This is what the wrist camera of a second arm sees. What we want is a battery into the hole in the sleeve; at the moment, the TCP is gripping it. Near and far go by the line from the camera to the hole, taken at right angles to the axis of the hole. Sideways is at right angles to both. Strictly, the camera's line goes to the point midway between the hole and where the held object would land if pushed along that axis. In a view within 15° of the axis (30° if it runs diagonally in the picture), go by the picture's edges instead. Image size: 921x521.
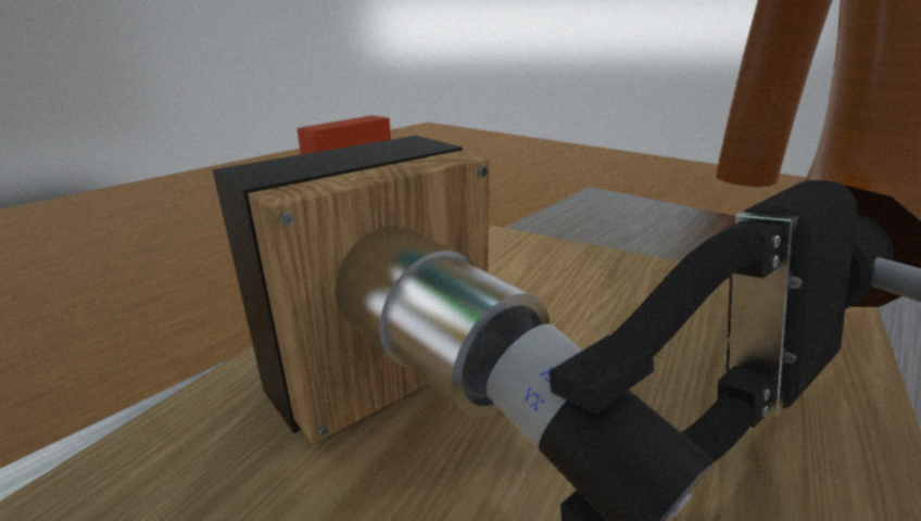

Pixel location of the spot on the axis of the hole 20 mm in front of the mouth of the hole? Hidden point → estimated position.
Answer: (548, 385)
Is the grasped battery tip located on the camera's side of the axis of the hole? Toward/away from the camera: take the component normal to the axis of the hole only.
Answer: No
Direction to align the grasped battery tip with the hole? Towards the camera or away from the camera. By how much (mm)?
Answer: Towards, 4.5 mm
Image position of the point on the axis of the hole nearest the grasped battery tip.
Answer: (513, 362)
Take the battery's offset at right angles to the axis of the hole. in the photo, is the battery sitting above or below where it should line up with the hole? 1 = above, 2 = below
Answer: 1
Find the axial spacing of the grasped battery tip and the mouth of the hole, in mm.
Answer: 4.1 mm
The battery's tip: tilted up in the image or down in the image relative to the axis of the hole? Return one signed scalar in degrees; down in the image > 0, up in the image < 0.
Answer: -10
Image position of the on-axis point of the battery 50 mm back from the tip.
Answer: (642, 475)
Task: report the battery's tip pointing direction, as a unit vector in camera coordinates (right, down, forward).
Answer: [-0.62, -0.53, 0.57]
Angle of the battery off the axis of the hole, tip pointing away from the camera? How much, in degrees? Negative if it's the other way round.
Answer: -10
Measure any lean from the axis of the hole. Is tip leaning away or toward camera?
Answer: toward
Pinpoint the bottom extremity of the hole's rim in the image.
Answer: (477, 399)
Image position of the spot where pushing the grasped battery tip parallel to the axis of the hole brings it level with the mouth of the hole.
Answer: (513, 356)
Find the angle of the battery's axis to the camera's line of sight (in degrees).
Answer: 68 degrees
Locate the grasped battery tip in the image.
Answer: (521, 361)
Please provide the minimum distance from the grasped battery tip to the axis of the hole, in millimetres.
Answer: 4.9 mm
